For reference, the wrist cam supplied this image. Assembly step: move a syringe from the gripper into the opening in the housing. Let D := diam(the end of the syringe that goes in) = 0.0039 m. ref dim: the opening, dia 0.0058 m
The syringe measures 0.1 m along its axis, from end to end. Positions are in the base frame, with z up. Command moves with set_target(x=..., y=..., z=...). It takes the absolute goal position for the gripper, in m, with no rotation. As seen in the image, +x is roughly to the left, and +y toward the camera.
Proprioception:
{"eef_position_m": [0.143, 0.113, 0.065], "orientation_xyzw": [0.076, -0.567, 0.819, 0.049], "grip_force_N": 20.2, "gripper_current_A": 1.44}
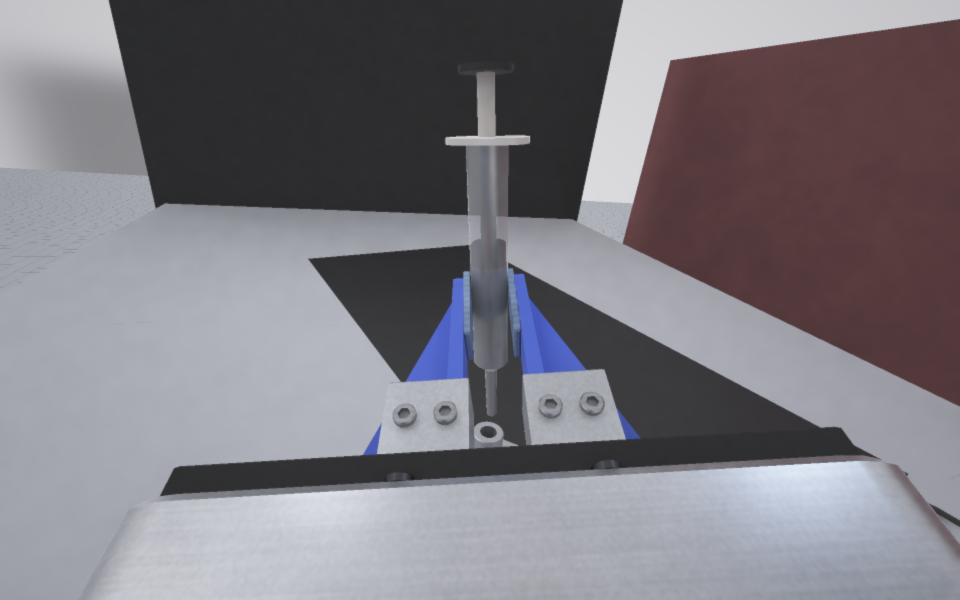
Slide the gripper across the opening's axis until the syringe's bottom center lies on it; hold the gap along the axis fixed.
set_target(x=0.143, y=0.111, z=0.065)
